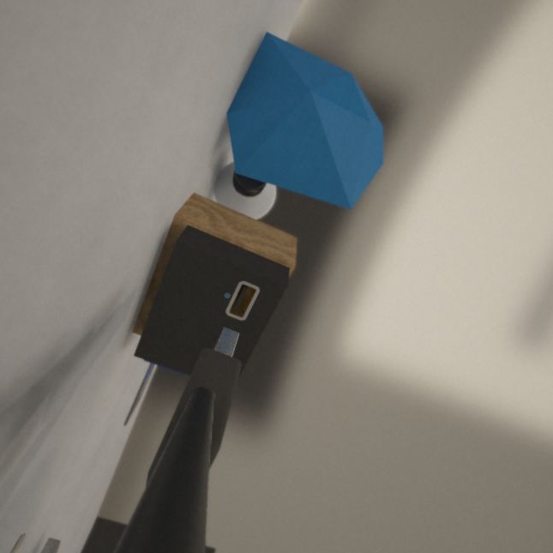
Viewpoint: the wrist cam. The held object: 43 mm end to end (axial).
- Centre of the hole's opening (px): (242, 301)
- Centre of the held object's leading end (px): (223, 347)
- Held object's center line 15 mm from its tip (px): (211, 382)
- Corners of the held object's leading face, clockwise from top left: (224, 326), (239, 332), (223, 366), (207, 360)
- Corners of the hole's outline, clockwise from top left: (242, 283), (256, 289), (242, 318), (228, 312)
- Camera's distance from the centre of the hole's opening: 13.9 cm
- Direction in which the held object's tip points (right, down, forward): [0.00, -0.34, 0.94]
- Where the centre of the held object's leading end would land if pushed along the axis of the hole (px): (239, 293)

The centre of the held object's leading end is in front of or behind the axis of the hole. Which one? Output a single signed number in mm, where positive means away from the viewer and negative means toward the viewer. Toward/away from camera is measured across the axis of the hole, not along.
-2.6

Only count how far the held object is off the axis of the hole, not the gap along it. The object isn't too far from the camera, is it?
No, it isn't.

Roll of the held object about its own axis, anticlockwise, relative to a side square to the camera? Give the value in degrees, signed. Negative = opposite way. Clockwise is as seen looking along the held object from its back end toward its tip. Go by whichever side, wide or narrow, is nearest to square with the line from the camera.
-5.2

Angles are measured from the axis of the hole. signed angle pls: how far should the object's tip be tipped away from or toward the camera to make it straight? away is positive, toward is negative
-5.4°

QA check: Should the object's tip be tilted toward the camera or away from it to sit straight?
The tip should be tilted 5.4° toward the camera.
